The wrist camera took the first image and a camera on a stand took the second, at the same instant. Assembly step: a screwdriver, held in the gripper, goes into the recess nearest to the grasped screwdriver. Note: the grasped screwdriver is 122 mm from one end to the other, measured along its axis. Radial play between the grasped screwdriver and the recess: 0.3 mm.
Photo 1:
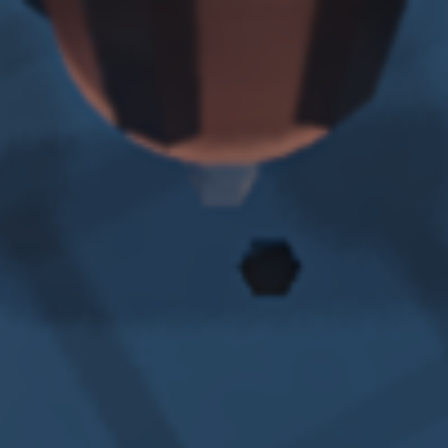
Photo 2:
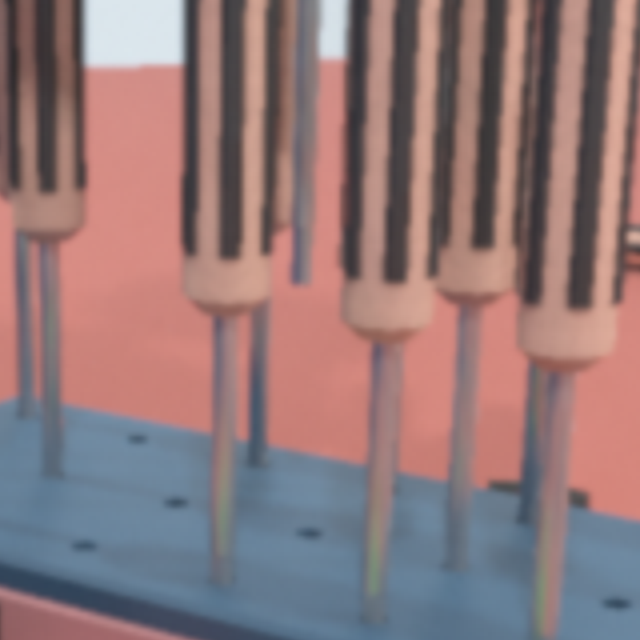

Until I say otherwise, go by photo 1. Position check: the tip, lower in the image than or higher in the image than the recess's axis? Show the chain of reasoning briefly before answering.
Tip at [222, 175], recess at [269, 267]
Gap along the axis ≈ 44.4 mm
Pushed straight in, it lands at [221, 253]
Its miss has a component of 14.0 px toward the top of the picture
Scale that way ≈ 12.9 px/mm
Offset = 14.0 / 12.9 = 1.1 mm
=> Higher
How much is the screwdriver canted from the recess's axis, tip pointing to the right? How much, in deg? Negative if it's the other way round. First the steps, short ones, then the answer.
Tip at [222, 175]
50 mm back along its center line: [224, 10]
If it were straight, that would be at [224, 10]
The difference has a component of 0.0 px to the left
At about 24.2 px/mm, that's 0.0 / 24.2 = 0.0 mm
Its tail end leans asin(0.0 / 50) = 0° that way
=> 0
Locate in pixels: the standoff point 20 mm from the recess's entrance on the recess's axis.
[274, 238]
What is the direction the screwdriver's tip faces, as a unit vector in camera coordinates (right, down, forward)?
[0.01, 0.26, 0.97]
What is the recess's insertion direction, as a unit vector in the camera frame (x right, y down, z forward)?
[0.01, 0.26, 0.97]
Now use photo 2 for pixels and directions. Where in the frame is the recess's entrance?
[309, 533]
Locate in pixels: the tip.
[301, 284]
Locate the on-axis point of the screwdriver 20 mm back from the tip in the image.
[304, 167]
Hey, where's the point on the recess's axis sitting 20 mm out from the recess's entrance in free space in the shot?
[312, 425]
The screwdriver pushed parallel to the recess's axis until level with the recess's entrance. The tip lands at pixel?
[294, 527]
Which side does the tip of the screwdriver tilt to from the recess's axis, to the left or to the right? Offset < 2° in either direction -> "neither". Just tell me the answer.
neither
